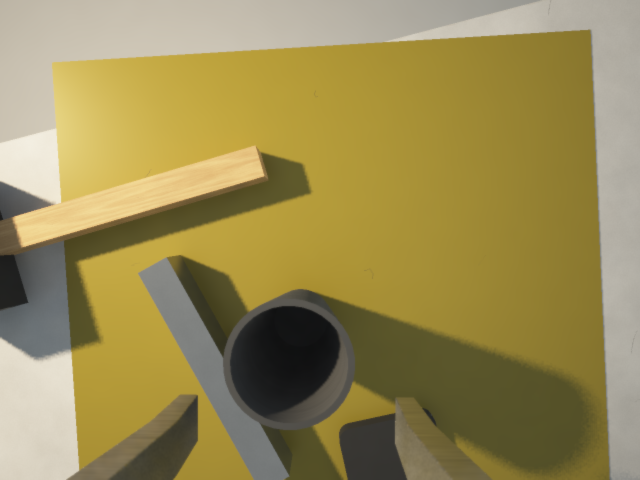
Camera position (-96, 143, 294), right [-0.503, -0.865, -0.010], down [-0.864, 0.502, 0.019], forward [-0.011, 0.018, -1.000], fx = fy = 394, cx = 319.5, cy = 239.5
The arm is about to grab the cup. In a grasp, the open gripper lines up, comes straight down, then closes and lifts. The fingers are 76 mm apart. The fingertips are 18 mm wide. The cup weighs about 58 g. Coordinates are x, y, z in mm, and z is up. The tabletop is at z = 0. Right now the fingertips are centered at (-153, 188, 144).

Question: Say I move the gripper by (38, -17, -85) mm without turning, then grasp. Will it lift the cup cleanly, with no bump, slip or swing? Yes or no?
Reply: No
